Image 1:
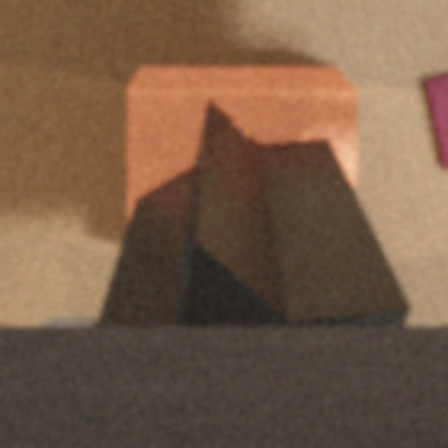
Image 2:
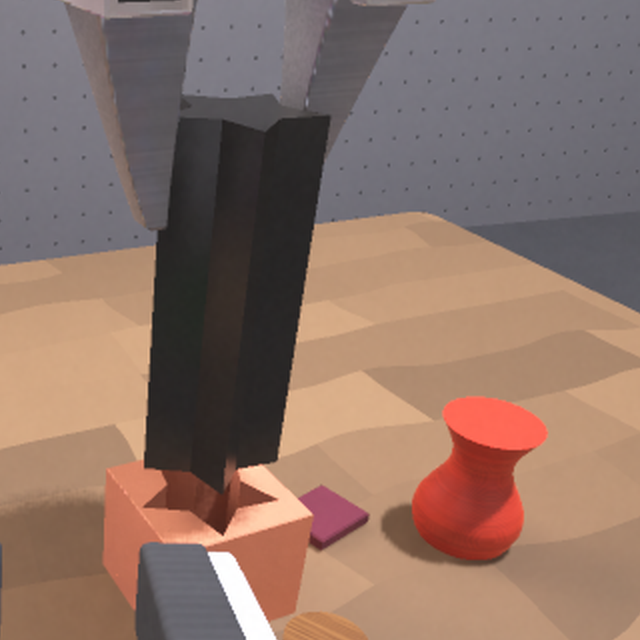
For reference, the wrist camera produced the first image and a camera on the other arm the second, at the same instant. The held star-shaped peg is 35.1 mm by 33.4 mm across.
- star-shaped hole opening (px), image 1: (241, 199)
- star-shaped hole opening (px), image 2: (206, 489)
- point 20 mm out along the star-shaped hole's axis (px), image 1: (243, 228)
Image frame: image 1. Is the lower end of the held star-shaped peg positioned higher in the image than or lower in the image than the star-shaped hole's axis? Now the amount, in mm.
higher, 1.9 mm
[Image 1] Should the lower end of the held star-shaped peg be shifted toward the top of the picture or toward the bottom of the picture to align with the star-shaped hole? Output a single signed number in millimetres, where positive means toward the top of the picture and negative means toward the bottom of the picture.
-1.9
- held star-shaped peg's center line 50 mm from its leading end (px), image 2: (224, 275)
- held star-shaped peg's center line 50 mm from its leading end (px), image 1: (248, 295)
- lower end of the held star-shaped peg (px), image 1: (242, 203)
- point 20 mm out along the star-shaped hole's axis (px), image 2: (213, 427)
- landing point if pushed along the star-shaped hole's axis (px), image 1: (241, 189)
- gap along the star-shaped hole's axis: 10.9 mm
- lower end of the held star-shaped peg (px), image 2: (206, 452)
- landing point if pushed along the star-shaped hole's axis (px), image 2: (202, 486)
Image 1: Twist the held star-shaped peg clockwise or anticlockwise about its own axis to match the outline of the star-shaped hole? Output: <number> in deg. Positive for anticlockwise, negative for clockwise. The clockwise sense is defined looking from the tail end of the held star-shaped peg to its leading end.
0
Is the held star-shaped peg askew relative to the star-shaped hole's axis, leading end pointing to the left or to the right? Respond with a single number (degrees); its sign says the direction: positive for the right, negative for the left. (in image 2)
0
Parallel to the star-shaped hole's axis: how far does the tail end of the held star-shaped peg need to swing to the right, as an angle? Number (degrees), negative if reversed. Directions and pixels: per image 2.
0
